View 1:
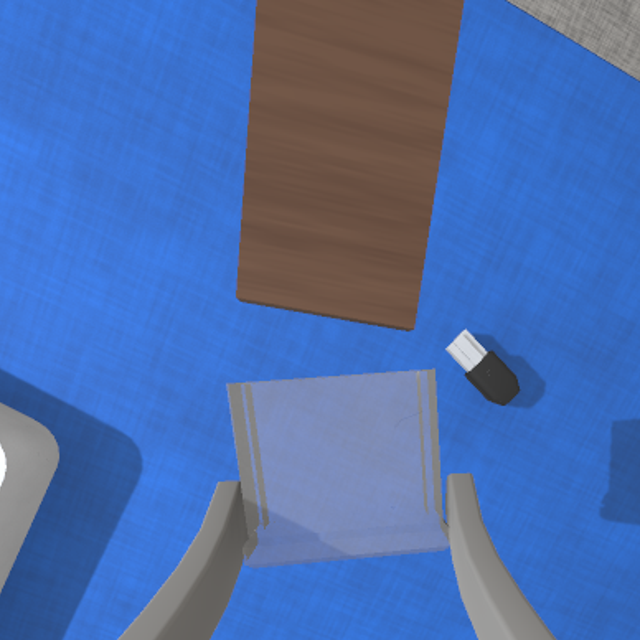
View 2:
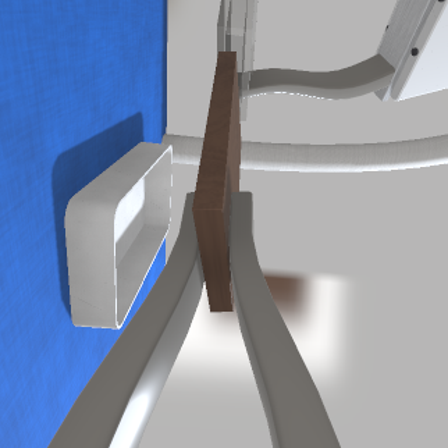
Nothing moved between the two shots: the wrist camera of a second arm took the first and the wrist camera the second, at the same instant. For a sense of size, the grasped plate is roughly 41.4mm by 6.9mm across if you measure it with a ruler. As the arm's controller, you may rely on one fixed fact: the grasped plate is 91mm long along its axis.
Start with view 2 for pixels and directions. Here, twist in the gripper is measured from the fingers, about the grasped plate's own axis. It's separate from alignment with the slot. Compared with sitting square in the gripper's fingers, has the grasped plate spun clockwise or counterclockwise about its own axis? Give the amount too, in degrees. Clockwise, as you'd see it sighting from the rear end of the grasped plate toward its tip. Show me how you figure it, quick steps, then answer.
Across its tip, its midline runs from x=222, y=100 to x=239, y=100
Square in the fingers, that would run from x=222, y=100 to x=239, y=100
So it's rolled about 0°
Answer: 0°
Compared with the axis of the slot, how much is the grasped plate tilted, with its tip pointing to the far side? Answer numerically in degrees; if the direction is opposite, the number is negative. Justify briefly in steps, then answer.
If it were straight, the grasped plate would be seen about 41° from end-on
It's seen about 28° from end-on
Its rear end leans 41 - 28 = 13° to the near side, so its tip points to the far side
Answer: 13
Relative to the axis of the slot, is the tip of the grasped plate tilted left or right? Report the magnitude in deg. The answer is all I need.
0°
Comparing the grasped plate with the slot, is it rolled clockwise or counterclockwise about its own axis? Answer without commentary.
Counterclockwise
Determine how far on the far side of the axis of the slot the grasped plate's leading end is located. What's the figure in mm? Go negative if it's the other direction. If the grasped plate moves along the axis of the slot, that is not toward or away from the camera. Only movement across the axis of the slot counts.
-0.1
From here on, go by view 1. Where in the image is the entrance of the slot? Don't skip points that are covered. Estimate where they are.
x=333, y=376
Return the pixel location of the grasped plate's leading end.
x=327, y=315
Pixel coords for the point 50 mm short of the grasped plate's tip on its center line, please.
x=355, y=73
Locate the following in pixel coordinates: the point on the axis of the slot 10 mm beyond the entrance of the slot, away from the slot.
x=329, y=334
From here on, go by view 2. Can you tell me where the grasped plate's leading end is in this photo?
x=230, y=100
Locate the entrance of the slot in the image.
x=233, y=79
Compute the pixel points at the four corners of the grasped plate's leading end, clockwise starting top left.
x=218, y=51, x=236, y=51, x=241, y=141, x=226, y=141
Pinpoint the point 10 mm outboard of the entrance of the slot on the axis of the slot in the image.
x=231, y=93
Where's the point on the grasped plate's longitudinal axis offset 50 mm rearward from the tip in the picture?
x=224, y=172
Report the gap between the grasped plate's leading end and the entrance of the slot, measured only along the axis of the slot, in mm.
14.2 mm
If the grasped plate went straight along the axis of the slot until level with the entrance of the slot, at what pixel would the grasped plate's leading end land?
x=233, y=78
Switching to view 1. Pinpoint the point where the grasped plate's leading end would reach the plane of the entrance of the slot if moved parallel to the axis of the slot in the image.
x=333, y=376
